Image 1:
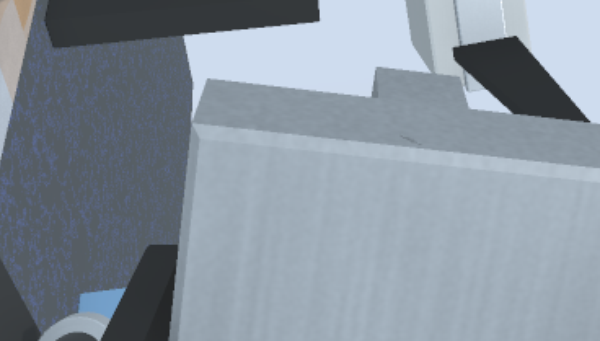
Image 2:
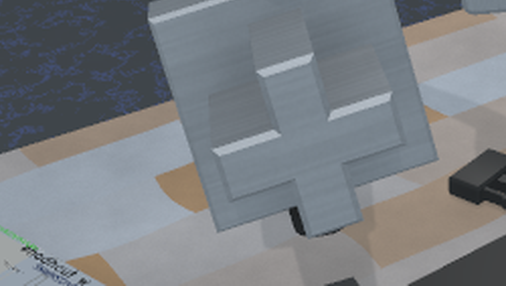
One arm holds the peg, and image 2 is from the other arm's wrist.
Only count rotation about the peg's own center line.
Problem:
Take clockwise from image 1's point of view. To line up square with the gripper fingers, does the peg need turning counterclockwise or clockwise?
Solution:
Counterclockwise
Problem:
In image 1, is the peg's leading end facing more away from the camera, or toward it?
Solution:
Away
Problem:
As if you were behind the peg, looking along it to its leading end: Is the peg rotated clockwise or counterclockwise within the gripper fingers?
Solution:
Clockwise
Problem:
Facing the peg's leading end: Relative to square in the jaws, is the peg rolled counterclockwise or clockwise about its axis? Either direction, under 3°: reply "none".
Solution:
Counterclockwise
